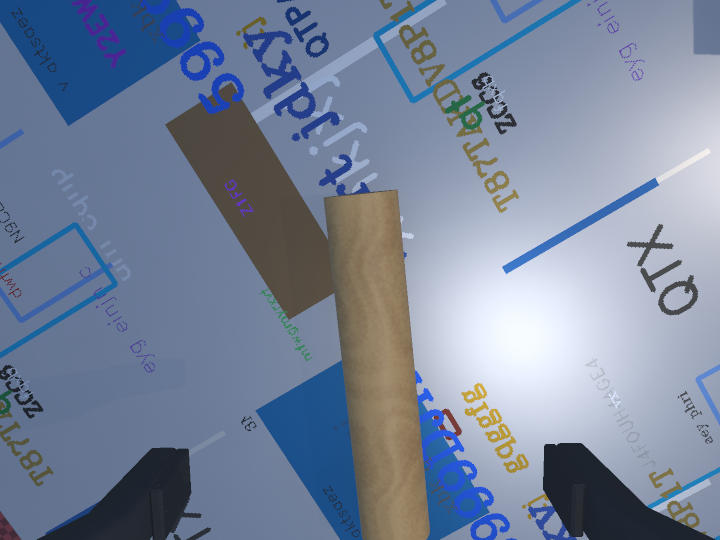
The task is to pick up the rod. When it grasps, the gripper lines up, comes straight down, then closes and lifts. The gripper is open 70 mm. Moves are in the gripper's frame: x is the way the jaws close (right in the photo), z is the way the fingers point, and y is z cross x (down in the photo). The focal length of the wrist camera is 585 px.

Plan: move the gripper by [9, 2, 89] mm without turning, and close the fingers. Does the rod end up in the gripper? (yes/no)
no

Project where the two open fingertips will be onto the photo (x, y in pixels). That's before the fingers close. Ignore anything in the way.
[290, 352] and [490, 350]

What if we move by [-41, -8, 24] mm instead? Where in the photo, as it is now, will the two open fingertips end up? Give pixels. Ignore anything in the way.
[46, 391] and [340, 387]

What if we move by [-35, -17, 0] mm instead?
[6, 388] and [365, 384]
